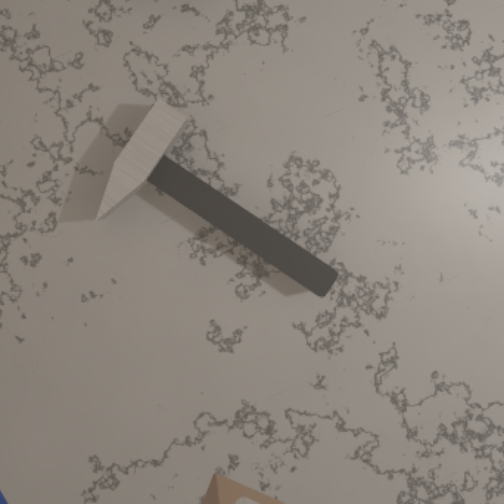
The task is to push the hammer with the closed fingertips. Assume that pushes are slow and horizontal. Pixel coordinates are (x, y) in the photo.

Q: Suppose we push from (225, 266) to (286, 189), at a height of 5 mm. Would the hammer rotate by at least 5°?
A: Yes
